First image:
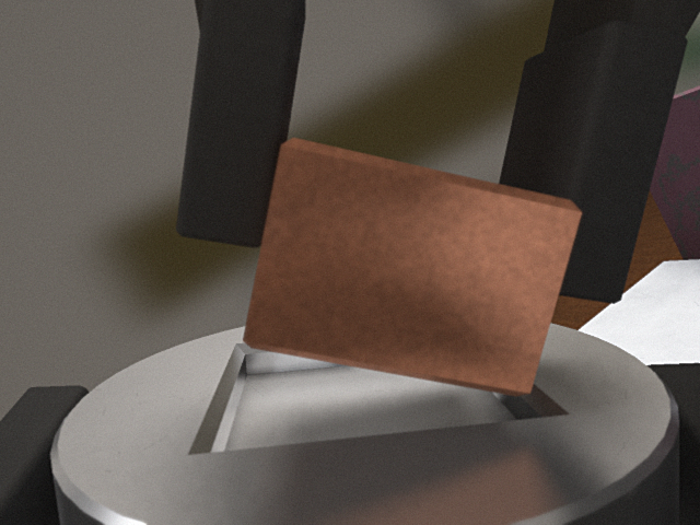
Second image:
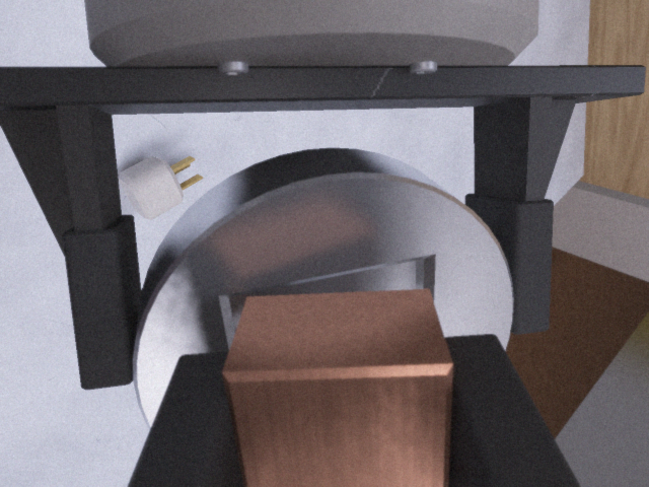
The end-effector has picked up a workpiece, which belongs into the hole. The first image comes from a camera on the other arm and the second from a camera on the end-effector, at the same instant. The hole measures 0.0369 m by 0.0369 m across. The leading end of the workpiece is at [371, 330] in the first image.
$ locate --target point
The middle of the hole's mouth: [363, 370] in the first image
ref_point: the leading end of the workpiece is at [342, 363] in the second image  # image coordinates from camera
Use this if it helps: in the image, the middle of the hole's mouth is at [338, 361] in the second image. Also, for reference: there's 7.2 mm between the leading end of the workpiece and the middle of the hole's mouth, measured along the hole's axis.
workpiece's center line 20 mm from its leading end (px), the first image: [407, 176]
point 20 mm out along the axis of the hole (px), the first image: [353, 228]
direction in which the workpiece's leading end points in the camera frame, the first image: [-0.21, 0.96, 0.15]
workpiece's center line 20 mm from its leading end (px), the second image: [342, 453]
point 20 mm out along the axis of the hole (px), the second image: [372, 440]
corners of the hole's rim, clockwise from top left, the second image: [229, 302], [427, 262], [423, 408], [256, 451]
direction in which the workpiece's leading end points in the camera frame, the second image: [0.03, -0.40, 0.91]
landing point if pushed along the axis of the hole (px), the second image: [331, 339]
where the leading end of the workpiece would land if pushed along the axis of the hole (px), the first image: [375, 384]

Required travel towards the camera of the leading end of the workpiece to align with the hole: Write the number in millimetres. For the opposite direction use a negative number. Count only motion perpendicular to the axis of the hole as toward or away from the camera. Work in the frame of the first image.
-5.7

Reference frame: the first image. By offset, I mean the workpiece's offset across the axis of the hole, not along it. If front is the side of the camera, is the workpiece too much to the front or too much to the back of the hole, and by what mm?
Too much to the front, 5.7 mm.

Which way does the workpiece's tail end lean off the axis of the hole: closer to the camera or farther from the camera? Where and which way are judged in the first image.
closer

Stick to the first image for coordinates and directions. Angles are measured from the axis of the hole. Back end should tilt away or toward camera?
away

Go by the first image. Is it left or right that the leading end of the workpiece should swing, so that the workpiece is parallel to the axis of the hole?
right

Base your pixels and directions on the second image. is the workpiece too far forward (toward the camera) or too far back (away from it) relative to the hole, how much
too far forward, 5.8 mm

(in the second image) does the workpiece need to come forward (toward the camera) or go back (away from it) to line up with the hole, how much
back, 5.8 mm

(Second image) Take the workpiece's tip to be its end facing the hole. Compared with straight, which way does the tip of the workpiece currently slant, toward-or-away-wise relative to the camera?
Away from the camera

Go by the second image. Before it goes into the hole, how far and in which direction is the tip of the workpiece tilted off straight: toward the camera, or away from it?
7° away from the camera

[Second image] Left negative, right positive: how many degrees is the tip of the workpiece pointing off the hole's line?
15°

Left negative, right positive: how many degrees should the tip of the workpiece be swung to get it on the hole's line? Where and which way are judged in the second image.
-15°
